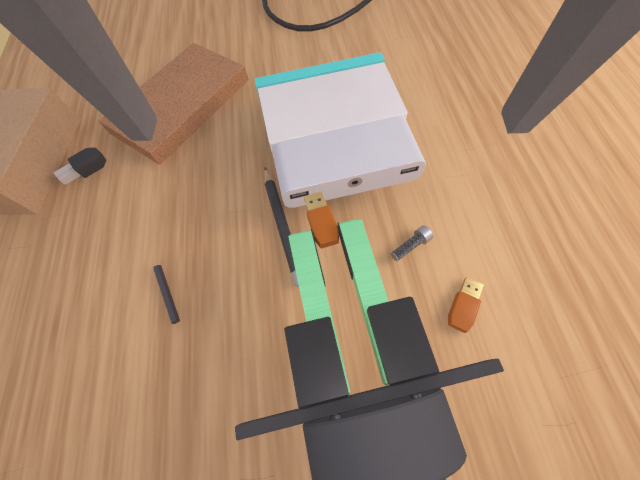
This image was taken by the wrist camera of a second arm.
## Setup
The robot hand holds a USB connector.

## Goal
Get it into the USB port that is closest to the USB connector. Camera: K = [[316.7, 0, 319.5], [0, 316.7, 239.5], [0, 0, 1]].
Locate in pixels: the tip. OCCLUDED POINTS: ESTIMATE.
[313, 195]

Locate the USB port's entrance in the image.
[299, 195]

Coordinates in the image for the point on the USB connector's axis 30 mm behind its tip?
[326, 236]

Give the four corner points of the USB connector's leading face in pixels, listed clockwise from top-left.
[303, 196], [321, 190], [322, 194], [304, 199]

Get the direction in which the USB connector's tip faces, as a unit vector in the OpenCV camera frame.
[-0.28, -0.87, 0.41]

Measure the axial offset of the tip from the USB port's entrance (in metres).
0.008 m

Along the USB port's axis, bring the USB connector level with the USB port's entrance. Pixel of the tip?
[310, 185]

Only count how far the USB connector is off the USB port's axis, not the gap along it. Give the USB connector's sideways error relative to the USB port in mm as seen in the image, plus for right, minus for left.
+9 mm

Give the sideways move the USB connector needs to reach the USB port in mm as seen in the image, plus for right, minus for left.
-9 mm

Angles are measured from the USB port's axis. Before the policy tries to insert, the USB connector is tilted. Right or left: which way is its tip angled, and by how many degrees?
Left, 3 degrees

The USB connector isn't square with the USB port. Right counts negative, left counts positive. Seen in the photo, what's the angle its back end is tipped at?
-3°

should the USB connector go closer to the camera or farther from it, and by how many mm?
farther from the camera, 8 mm

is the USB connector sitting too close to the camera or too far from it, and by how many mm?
too close to the camera, 8 mm
